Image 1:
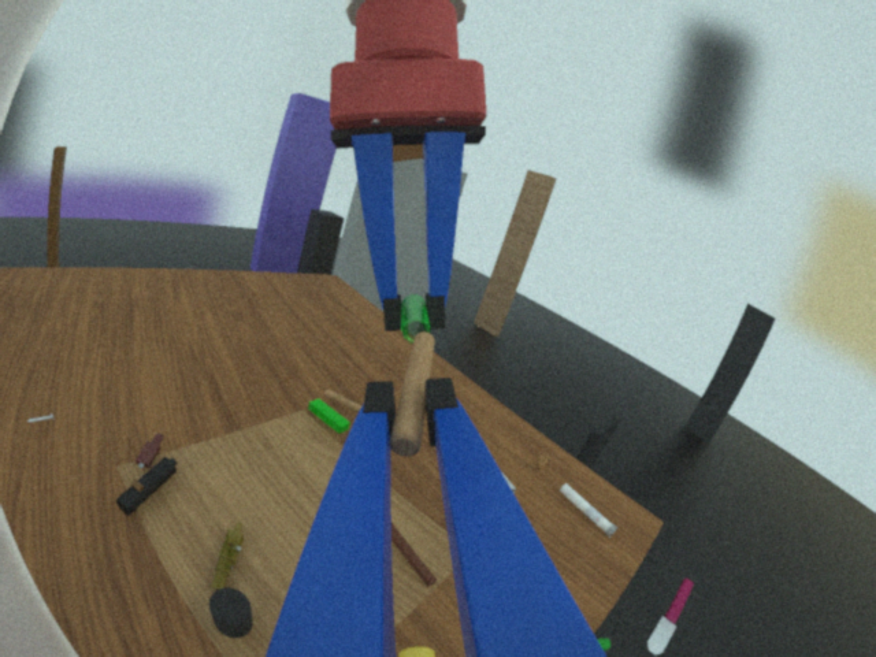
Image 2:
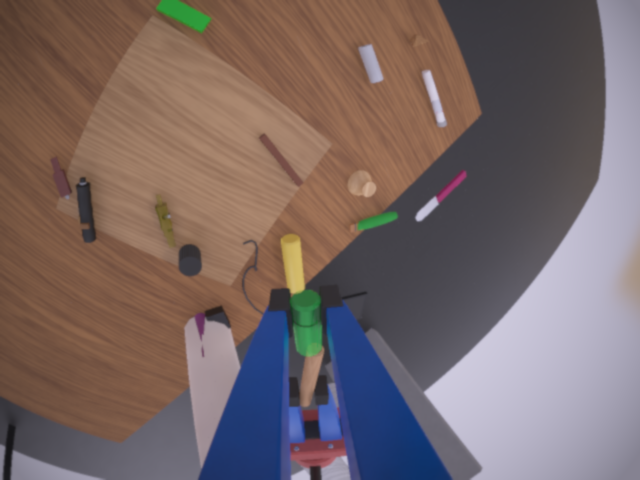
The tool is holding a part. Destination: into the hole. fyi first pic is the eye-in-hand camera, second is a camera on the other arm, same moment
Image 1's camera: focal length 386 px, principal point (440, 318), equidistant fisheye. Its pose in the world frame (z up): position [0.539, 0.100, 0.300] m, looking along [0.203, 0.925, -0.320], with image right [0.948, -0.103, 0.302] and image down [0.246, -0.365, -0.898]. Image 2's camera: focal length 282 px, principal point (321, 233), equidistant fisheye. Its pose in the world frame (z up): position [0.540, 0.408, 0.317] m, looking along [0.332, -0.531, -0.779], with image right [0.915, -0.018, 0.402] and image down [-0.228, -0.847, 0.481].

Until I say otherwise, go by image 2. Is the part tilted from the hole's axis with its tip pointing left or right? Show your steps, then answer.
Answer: Tip at (315, 348)
50 mm back along its center line: (307, 386)
If it were straight, that would be at (317, 385)
The difference has a component of 10.0 px left
At about 1.41 px/mm, that's 10.0 / 1.41 = 7.1 mm
Its tail end leans asin(7.1 / 50) = 8° that way, so its tip points right
Answer: Right

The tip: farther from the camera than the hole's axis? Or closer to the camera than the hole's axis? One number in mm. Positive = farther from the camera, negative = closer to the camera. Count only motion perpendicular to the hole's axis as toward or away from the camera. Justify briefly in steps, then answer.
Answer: Image 2: tip at (315, 348), hole at (308, 346)
Image 1: tip at (424, 340), hole at (416, 331)
Let g be the gap along the axis, d the offset away from image 2's camera, and s the offset to the right in image 2
s ≈ 3.7 mm
In image 2 it looks 1.6 mm out along the axis: 0.56 g - 0.83 d + 0.02 s = 1.6
In image 1 it looks 4.6 mm out along the axis: 0.41 g + 0.91 d + 0.04 s = 4.6
Solving: g = 6.0 mm, d = 2.2 mm
Answer: 2.2

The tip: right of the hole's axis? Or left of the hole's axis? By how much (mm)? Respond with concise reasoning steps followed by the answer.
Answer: Tip at (315, 348), hole at (308, 346)
Gap along the axis ≈ 6.0 mm
Pushed straight in, it lands at (315, 342)
Its miss has a component of 6.7 px right
Scale that way ≈ 1.8 px/mm
Offset = 6.7 / 1.8 = 3.7 mm
Answer: Right, 3.7 mm
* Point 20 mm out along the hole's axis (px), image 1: (418, 349)
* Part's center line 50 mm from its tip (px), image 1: (413, 397)
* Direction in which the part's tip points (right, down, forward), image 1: [0.04, -0.38, 0.93]
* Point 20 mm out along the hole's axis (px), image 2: (310, 364)
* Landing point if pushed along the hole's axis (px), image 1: (423, 335)

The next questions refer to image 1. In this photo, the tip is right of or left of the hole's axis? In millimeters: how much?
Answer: Right, 3.6 mm

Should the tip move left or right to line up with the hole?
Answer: Left
